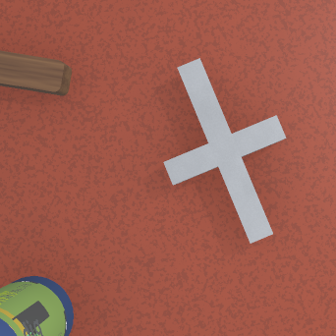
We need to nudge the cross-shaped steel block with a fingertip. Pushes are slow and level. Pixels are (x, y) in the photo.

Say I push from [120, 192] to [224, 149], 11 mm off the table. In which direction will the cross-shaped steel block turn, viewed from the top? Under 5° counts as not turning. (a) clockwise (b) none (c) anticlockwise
b
